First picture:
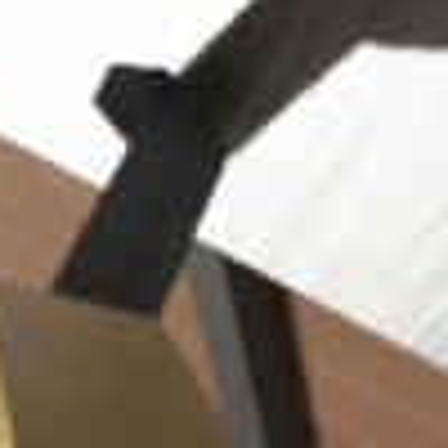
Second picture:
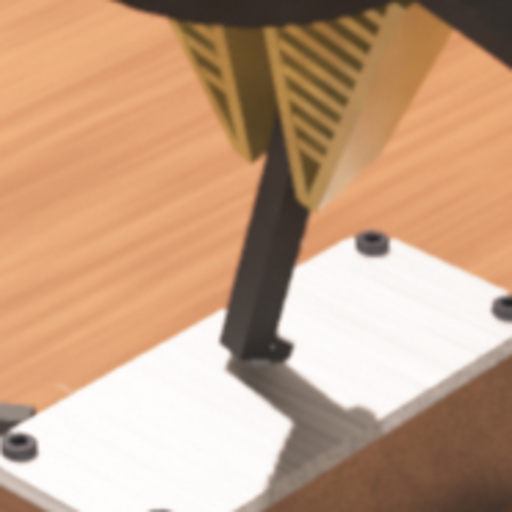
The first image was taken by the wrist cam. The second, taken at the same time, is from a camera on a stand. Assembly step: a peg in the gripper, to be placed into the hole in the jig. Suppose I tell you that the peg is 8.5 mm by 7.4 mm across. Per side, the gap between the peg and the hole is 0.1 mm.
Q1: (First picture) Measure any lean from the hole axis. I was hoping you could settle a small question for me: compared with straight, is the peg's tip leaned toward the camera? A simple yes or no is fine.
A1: No

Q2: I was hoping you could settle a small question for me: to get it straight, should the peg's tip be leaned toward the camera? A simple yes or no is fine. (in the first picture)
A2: Yes

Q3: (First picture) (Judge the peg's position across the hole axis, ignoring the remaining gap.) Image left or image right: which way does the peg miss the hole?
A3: Image right

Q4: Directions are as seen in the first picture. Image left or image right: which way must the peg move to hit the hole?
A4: Image left
